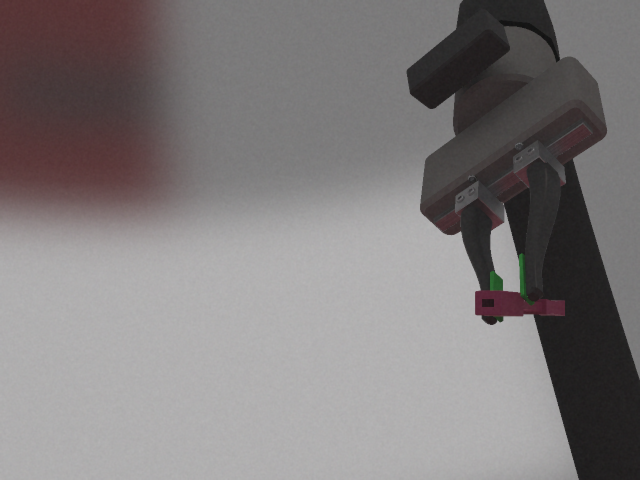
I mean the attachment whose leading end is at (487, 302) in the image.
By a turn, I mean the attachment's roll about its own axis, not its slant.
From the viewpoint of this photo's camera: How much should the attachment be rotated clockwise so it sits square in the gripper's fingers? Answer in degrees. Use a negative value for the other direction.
-27
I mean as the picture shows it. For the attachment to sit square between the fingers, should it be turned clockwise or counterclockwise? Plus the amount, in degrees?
counterclockwise, 27°
